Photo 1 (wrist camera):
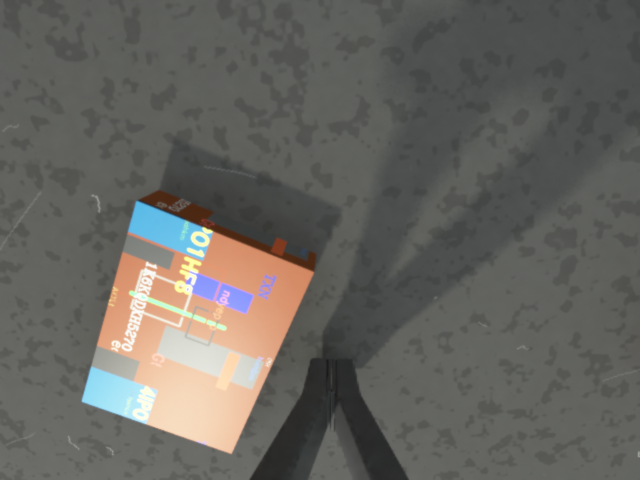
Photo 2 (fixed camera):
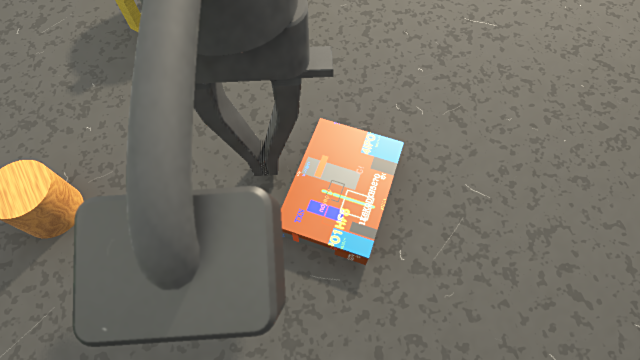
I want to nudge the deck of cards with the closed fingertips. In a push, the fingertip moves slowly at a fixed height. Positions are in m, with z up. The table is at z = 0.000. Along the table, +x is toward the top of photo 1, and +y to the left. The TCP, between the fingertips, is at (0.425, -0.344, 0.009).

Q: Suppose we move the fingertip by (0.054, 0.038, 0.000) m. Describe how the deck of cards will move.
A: It slides, and turns counterclockwise by about 40° (seen from above).
